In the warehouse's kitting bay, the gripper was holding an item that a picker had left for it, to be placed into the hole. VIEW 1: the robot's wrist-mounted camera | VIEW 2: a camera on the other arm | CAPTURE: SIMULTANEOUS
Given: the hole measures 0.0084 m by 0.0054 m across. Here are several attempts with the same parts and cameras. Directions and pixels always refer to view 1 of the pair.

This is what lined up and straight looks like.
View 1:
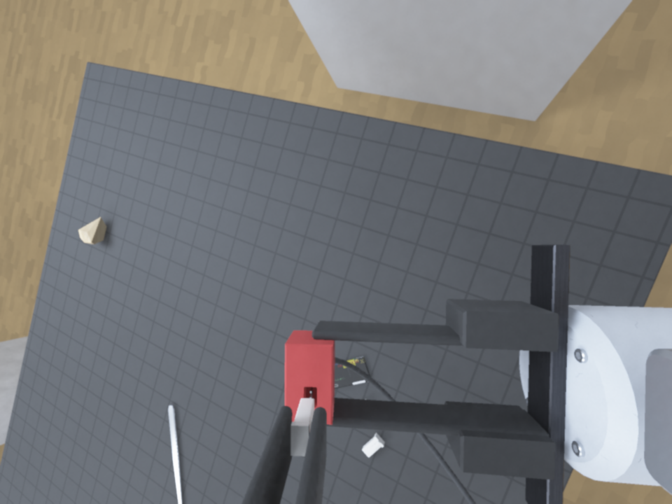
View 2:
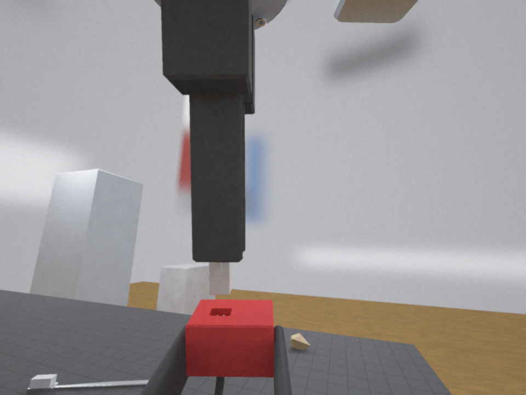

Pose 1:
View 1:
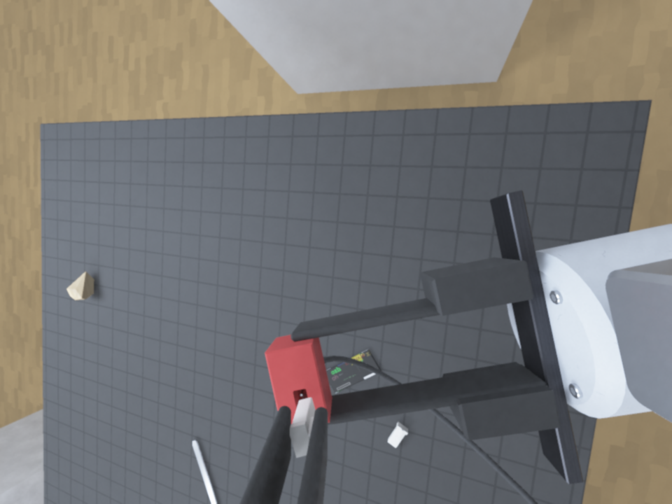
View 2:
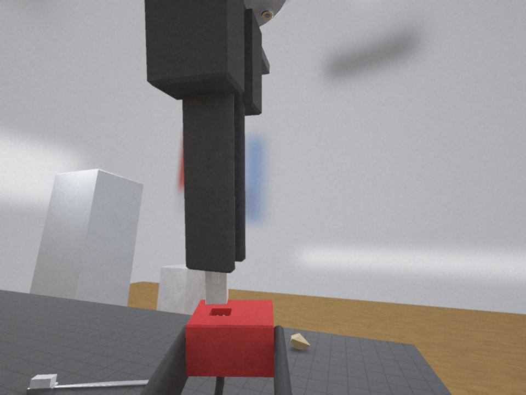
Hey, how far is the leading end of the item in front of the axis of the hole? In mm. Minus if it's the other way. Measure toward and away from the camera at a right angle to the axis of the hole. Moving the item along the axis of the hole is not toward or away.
+1.0
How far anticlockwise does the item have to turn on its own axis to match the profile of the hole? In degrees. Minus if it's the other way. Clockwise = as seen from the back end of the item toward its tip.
-4
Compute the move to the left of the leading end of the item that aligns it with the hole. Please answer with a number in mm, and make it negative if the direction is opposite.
+3.3
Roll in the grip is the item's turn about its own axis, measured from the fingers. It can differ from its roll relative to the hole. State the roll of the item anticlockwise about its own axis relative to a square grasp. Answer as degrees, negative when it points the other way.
+17
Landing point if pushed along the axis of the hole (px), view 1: (310, 399)
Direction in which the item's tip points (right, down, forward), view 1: [0.04, -0.02, 1.00]
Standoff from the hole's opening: 6.1 mm

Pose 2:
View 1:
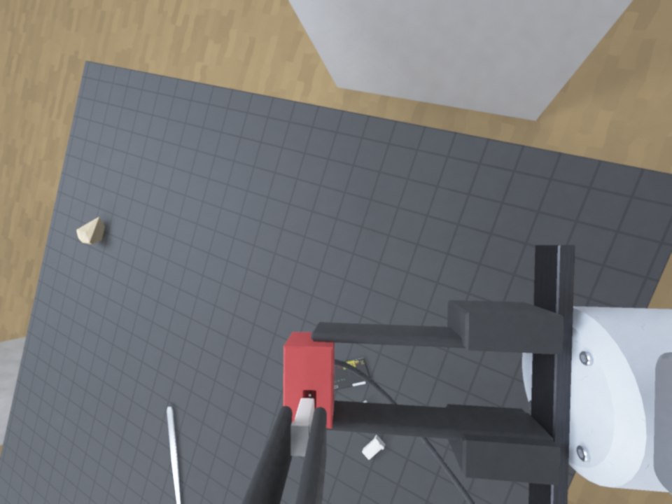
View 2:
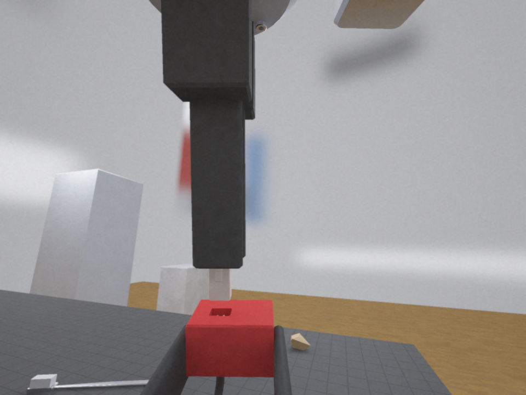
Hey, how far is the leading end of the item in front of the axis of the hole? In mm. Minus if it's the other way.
+0.1
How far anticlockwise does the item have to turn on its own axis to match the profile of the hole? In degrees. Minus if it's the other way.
0
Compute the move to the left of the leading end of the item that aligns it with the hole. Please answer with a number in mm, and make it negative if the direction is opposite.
0.0
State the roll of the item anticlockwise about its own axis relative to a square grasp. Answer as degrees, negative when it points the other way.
0
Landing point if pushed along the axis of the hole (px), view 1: (309, 400)
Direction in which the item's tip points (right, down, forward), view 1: [0.04, -0.02, 1.00]
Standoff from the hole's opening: 5.8 mm

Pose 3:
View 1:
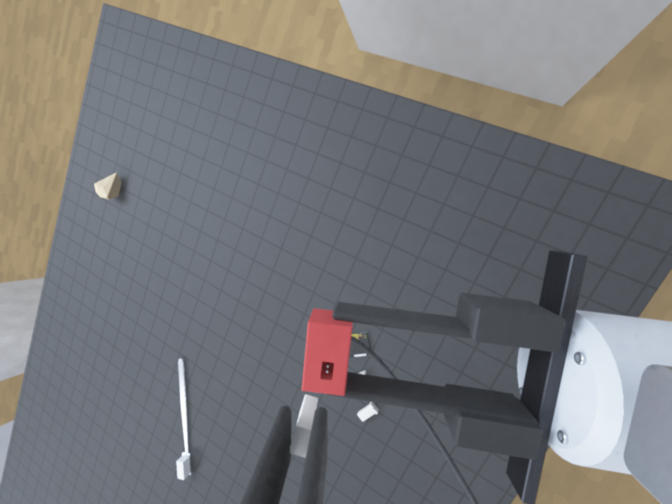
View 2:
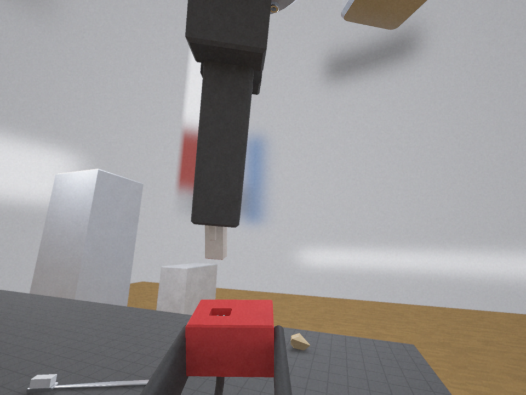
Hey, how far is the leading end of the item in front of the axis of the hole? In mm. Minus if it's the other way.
-3.0
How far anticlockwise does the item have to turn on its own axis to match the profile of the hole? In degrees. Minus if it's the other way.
+11
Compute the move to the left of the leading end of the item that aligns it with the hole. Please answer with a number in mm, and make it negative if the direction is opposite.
-4.7
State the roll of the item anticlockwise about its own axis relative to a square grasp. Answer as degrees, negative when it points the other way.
-16
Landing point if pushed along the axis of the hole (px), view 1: (315, 375)
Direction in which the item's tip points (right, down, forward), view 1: [0.05, -0.11, 0.99]
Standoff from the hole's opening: 20.5 mm
